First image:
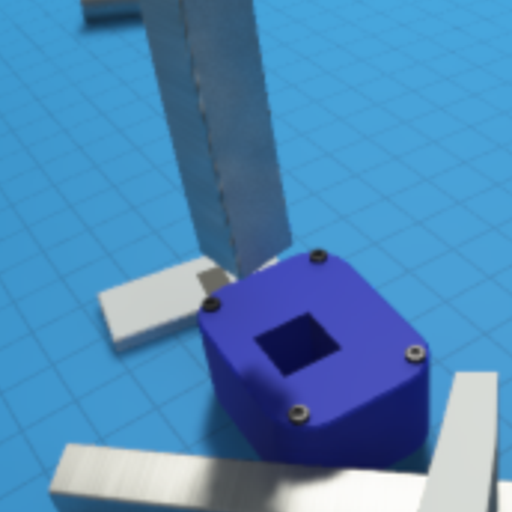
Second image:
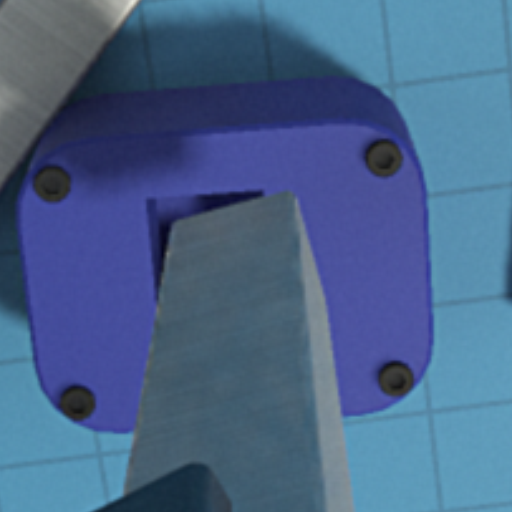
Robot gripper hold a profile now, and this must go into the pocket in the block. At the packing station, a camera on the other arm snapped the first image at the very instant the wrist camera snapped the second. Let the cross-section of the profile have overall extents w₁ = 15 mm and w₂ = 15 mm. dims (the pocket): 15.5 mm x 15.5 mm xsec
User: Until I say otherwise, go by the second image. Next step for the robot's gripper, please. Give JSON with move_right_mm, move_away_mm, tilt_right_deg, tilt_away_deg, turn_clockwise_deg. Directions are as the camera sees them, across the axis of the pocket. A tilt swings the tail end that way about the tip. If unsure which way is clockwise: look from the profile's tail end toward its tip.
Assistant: {"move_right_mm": -4.9, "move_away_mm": 7.0, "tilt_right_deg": 1, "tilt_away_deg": 4, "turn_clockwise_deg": 11}
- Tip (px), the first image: (246, 247)
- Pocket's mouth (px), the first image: (296, 343)
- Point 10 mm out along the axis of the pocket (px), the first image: (292, 311)
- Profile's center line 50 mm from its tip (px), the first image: (202, 39)
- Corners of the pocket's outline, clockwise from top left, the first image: (252, 338), (308, 311), (342, 348), (284, 377)
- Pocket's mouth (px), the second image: (209, 250)
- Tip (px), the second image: (248, 266)
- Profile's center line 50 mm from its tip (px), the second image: (247, 402)
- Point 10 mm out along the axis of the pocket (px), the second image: (208, 274)
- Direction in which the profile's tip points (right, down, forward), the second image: [0.01, -0.28, 0.96]
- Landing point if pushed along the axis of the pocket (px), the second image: (247, 200)
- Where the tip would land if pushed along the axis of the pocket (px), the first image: (261, 341)

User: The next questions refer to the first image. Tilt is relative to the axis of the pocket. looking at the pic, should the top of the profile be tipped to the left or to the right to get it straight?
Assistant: right

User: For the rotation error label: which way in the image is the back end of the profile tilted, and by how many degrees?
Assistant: Left, 3.3°
